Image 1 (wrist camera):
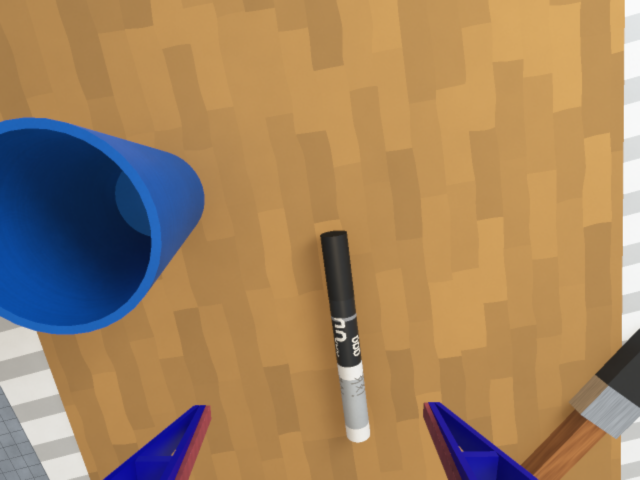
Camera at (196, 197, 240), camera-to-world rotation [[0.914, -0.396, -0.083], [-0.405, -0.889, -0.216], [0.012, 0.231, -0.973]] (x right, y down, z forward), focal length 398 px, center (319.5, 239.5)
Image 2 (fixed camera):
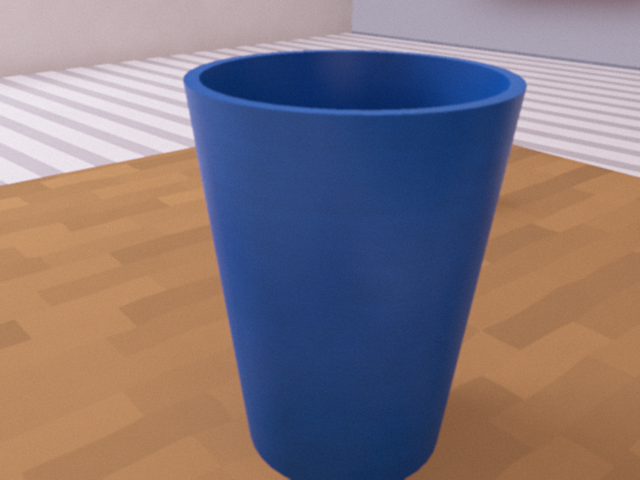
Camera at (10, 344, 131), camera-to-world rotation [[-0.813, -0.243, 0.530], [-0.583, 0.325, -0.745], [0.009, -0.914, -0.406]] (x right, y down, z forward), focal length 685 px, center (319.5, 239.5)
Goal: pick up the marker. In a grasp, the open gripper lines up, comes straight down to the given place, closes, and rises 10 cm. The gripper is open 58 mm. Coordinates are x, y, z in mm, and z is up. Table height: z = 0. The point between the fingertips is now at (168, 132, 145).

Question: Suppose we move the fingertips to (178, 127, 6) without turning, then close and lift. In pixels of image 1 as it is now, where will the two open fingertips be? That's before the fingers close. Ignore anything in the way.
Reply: (287, 264) and (382, 263)

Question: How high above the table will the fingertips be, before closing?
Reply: 6 mm

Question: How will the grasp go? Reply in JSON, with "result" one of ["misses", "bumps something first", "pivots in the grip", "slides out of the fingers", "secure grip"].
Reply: {"result": "secure grip"}

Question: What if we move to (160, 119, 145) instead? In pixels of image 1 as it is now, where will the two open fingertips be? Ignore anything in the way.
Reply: (207, 459) and (414, 456)
